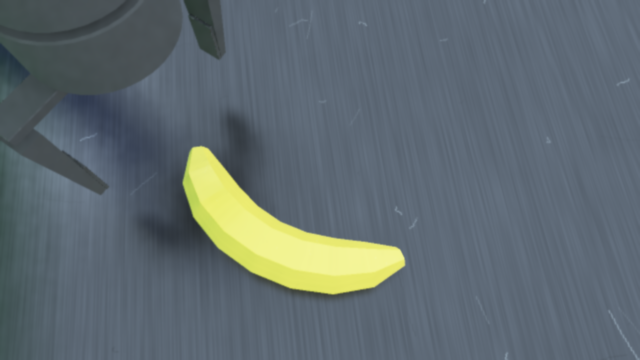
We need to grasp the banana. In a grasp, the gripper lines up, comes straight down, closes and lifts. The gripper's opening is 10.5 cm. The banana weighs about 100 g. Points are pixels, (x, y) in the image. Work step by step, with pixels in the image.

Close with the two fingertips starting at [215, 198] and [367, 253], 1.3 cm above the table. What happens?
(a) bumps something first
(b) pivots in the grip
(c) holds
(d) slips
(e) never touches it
Way in: a finger hits the banana at [204, 201].
Answer: a
